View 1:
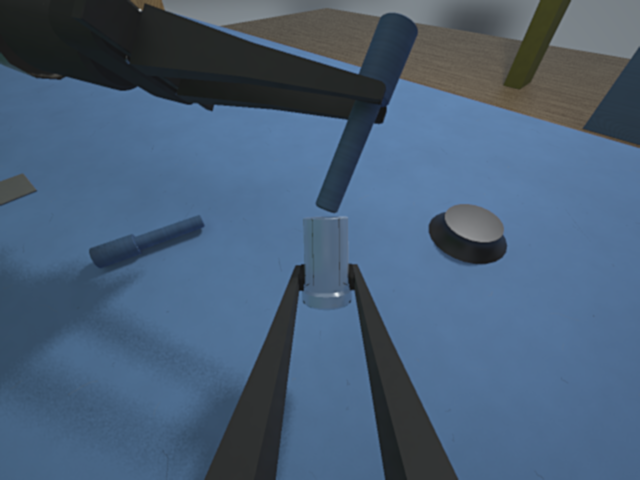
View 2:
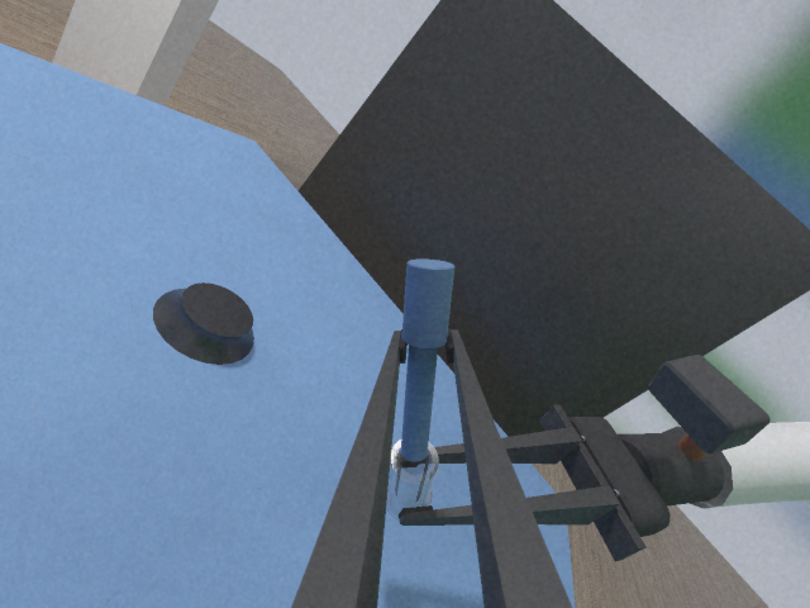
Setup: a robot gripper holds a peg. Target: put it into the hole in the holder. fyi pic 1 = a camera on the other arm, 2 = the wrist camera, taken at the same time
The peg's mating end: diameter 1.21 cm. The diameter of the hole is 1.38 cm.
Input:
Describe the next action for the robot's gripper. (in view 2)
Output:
Swing the peg's tail end 4.8 deg right and 22.8 deg closer to the camera, pivoting on its leading end. Shift the peg 0.6 mm right. Then guide it straight in.

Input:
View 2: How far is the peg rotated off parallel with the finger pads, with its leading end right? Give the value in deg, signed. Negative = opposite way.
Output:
-5.7

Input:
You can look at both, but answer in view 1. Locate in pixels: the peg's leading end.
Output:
(325, 209)

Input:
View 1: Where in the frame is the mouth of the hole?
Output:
(325, 217)

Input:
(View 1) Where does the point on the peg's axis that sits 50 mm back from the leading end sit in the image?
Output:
(365, 110)

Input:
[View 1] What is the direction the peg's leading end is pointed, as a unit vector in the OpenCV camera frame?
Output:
[-0.37, 0.91, 0.20]

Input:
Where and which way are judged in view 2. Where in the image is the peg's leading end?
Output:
(413, 453)

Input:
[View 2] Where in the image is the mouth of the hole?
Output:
(414, 458)

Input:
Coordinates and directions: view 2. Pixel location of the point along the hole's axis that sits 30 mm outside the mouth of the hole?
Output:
(421, 422)

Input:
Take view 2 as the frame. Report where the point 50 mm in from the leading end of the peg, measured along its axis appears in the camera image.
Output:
(422, 352)

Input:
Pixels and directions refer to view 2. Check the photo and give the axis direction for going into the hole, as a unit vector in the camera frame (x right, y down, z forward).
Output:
[-0.08, 0.76, 0.65]

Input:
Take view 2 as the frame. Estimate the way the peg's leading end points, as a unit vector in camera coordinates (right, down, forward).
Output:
[-0.07, 0.95, 0.29]

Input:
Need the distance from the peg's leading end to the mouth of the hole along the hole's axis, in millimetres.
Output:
3.9 mm

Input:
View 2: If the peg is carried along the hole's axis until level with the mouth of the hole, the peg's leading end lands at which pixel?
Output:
(413, 458)

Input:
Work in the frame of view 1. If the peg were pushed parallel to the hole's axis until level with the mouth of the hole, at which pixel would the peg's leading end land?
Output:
(325, 217)
